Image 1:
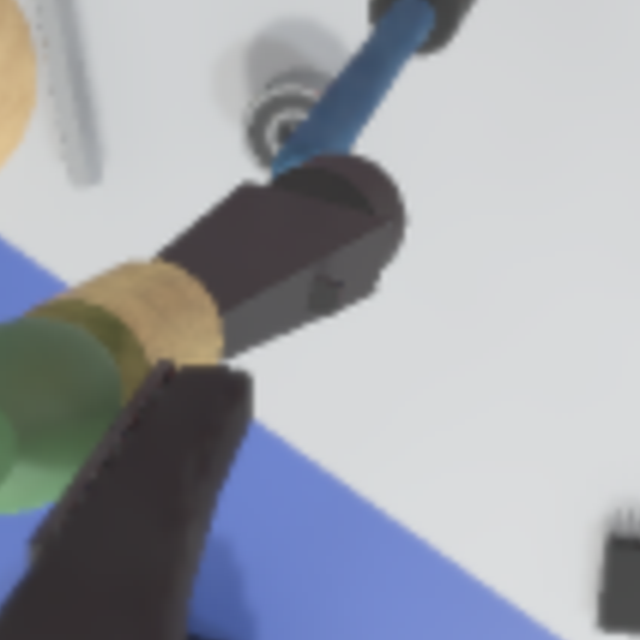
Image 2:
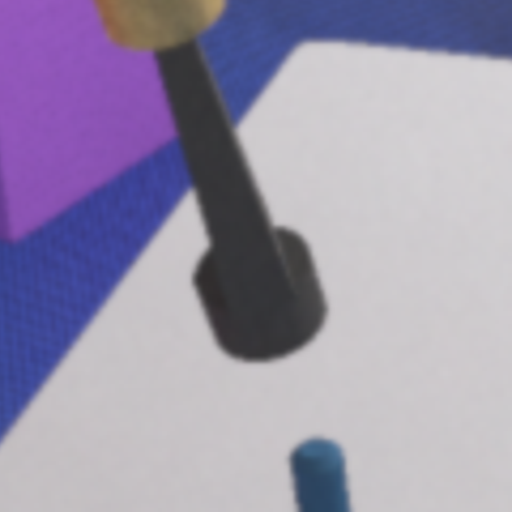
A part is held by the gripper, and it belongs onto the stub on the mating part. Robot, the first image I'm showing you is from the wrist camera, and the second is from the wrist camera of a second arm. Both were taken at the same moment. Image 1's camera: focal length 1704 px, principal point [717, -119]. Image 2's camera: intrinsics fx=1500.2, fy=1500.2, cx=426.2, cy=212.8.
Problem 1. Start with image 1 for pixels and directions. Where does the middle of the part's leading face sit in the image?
[341, 217]
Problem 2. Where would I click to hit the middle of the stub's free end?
[298, 174]
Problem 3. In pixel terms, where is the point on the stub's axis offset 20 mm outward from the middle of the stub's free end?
[241, 253]
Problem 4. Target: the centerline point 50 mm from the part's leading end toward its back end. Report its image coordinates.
[78, 379]
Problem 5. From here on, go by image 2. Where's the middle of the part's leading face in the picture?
[270, 320]
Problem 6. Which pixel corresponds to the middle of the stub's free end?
[315, 447]
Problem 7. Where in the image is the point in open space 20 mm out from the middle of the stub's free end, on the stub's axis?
[293, 295]
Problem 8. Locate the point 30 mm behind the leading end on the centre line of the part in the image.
[194, 102]
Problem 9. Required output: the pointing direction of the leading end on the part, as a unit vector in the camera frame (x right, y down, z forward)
[0.17, 0.73, 0.66]
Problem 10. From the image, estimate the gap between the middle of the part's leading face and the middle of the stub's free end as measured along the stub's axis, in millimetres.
12.6 mm
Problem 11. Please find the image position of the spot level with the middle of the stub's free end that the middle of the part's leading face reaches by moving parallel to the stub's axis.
[284, 412]
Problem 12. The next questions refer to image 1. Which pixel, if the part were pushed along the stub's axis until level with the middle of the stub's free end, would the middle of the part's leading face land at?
[370, 170]
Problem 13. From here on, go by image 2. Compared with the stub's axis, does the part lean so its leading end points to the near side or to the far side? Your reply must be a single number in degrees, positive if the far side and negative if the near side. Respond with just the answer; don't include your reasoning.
+9
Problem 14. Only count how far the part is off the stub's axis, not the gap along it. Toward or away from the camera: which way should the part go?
Toward the camera
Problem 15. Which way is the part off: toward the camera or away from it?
Away from the camera, 6.8 mm.
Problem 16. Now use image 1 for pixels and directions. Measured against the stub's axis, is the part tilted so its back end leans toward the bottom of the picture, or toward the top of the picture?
up
